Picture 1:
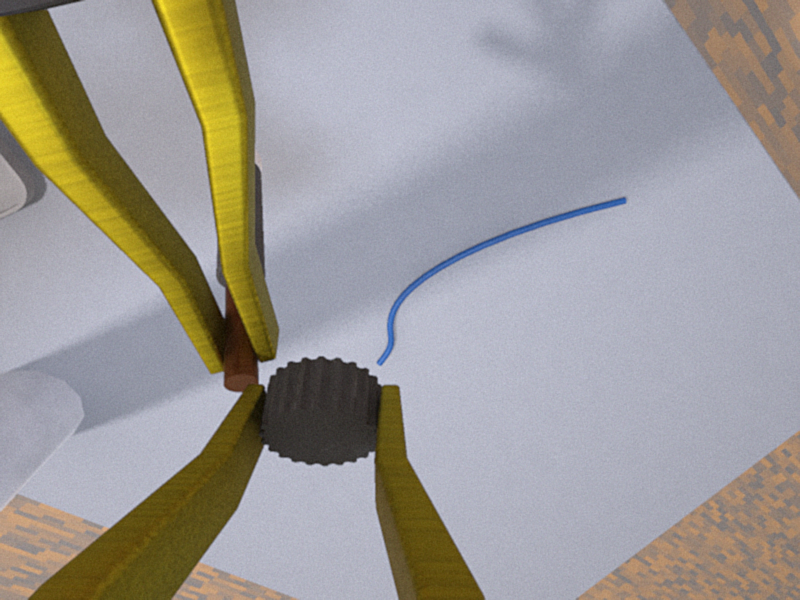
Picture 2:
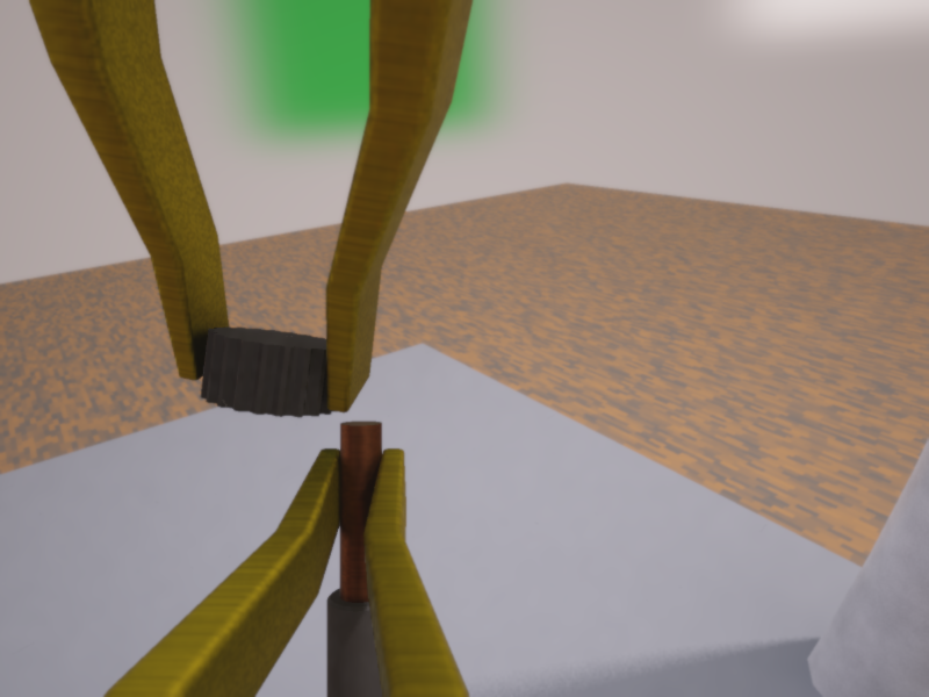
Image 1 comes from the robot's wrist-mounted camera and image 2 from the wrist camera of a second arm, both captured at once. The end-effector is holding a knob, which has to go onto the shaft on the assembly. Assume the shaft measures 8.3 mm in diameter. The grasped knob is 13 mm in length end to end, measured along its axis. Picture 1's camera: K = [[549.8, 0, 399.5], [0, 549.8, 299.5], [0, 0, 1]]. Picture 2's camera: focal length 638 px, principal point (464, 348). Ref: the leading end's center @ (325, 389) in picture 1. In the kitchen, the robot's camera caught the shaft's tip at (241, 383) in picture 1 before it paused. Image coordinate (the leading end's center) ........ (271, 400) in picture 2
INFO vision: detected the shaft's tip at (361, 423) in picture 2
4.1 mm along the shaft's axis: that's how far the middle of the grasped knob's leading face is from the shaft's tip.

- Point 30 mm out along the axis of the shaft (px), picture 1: (241, 509)
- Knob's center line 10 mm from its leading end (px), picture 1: (322, 426)
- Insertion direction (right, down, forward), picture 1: [-0.18, -0.77, 0.61]
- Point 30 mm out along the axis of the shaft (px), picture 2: (361, 271)
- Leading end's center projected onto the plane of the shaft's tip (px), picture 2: (271, 420)
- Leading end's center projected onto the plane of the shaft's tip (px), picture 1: (323, 375)

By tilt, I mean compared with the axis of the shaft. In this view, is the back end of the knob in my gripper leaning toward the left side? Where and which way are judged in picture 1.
Yes

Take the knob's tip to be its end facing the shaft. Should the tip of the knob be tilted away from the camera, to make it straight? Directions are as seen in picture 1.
No

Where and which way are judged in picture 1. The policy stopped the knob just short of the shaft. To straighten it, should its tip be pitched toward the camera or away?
Its tip should be pitched toward the camera.
